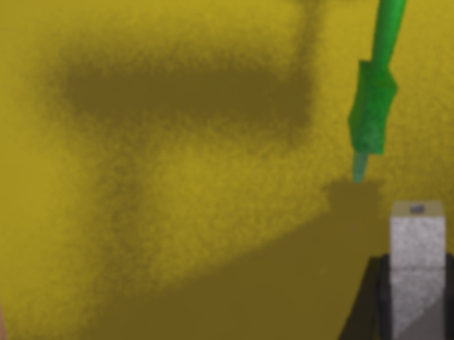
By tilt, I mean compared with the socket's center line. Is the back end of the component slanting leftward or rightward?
It slants rightward.

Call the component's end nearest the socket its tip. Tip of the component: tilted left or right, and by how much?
Left by 12°

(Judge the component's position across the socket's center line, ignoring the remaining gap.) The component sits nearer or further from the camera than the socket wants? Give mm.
Nearer, 4.6 mm.

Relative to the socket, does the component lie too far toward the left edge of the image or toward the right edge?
It lies too far toward the left edge.

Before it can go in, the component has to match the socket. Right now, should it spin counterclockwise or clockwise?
clockwise

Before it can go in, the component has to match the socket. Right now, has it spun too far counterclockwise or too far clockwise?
counterclockwise

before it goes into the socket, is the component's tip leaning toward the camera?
no
